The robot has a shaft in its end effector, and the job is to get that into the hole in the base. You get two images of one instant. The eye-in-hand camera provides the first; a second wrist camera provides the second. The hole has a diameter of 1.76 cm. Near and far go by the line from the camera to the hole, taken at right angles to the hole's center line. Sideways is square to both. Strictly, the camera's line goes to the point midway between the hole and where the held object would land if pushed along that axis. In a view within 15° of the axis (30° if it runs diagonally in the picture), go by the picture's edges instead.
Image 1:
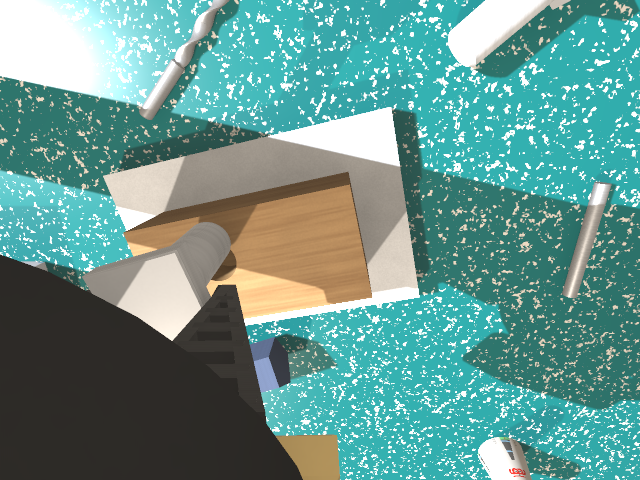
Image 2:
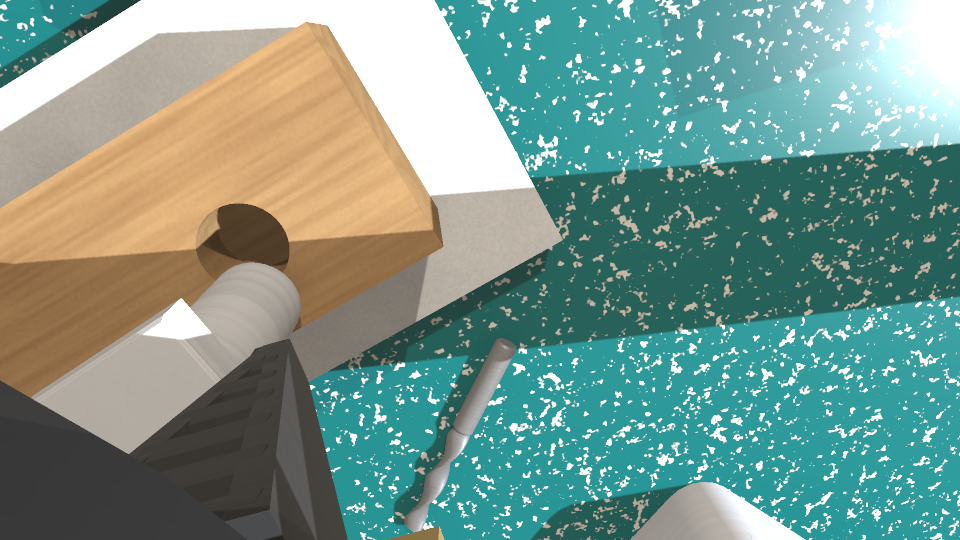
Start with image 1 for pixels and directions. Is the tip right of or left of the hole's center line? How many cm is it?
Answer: Left, 0.71 cm
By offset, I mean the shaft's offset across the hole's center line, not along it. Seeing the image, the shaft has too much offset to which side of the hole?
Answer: The left
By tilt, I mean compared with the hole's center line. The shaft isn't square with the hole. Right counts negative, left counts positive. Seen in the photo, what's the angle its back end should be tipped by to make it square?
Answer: 3°
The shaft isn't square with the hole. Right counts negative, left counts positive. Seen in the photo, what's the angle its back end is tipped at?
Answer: -3°
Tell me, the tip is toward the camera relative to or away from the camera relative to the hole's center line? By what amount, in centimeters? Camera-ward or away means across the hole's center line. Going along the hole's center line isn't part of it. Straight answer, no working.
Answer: Toward, 0.73 cm
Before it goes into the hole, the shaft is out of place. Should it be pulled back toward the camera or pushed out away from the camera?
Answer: Pushed out
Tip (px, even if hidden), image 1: (210, 241)
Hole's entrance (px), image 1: (215, 261)
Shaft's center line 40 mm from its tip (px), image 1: (164, 293)
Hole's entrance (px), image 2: (243, 247)
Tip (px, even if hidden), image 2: (258, 301)
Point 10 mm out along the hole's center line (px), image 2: (229, 264)
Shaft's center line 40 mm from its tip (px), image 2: (176, 412)
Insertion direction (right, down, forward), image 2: [-0.10, -0.33, 0.94]
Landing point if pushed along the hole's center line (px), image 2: (262, 294)
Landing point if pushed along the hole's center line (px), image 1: (213, 238)
